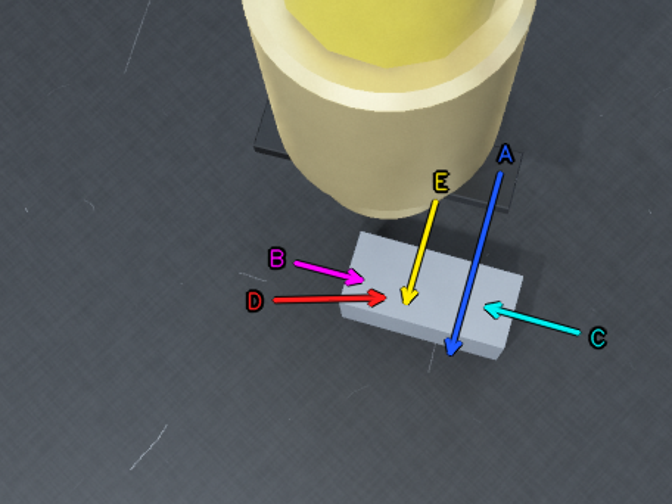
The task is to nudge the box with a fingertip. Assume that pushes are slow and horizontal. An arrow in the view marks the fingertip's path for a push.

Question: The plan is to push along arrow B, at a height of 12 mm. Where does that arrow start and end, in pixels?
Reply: From [296, 263] to [360, 280]

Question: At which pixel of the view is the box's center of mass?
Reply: [429, 297]

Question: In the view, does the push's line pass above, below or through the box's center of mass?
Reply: Through it

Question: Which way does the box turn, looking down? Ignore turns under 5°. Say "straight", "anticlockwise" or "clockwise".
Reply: straight
